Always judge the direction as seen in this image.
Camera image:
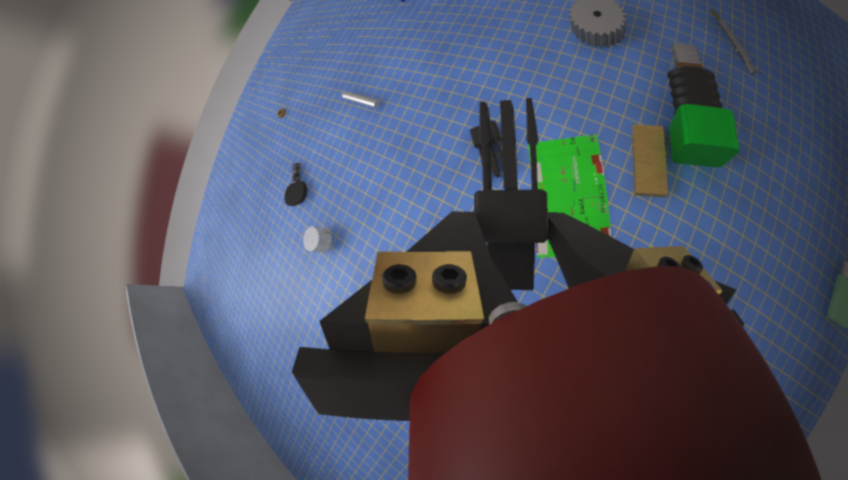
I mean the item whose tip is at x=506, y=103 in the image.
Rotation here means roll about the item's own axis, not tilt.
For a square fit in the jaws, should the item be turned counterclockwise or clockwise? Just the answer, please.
clockwise

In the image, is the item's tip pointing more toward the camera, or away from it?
away
